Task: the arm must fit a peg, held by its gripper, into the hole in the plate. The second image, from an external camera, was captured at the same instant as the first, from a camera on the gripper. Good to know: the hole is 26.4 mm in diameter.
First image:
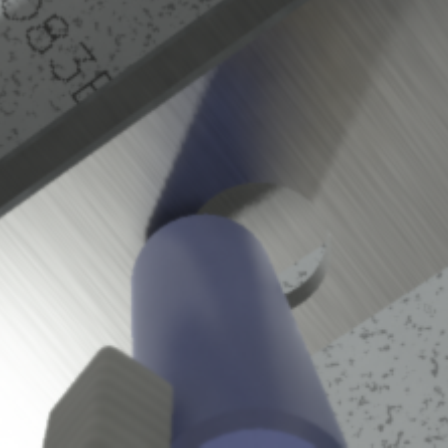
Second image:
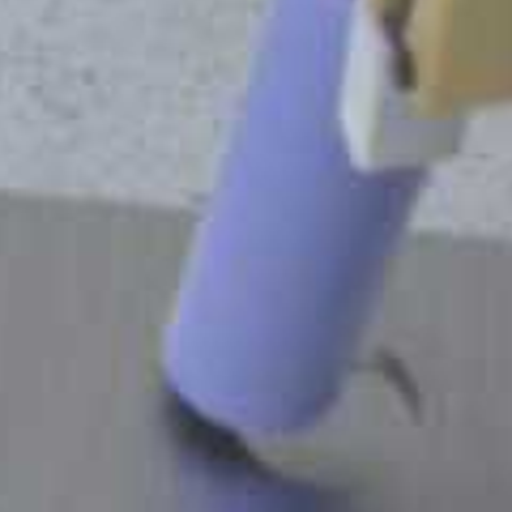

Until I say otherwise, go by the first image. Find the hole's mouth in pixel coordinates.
[258, 250]
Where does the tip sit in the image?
[202, 282]
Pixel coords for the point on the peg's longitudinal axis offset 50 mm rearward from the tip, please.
[229, 412]
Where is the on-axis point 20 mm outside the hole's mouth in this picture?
[264, 308]
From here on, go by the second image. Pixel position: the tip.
[251, 368]
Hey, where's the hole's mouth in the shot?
[326, 405]
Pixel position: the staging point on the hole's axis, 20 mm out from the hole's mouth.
[340, 317]
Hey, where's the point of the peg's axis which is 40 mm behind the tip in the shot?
[322, 169]
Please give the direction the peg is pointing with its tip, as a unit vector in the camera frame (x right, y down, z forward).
[-0.17, 0.68, 0.71]
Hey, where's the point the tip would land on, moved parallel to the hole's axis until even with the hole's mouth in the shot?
[250, 382]
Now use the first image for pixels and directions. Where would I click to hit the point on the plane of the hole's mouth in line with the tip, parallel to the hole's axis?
[202, 272]
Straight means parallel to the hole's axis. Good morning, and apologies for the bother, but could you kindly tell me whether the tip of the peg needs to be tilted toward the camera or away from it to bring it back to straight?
Toward
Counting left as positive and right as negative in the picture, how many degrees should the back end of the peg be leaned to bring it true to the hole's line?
5°
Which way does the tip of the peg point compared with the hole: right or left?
Left
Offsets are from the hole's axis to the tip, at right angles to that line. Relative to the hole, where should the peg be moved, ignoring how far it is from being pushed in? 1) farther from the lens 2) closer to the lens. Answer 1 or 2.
2
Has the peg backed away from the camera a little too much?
Yes
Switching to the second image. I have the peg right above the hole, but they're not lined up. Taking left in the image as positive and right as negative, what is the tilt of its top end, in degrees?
-8°
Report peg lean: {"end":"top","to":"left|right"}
{"end":"top","to":"right"}
